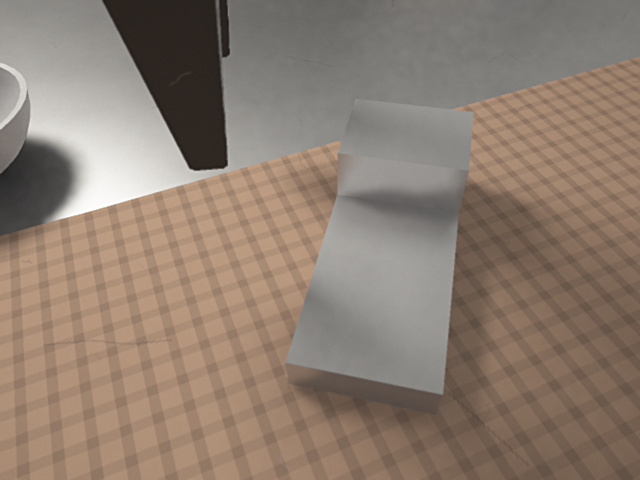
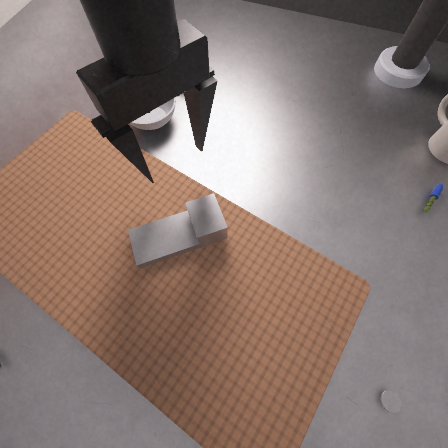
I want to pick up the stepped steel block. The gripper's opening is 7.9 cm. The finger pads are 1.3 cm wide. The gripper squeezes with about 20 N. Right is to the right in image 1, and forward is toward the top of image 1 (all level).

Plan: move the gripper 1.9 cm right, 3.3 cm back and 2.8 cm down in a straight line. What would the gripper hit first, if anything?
Nothing
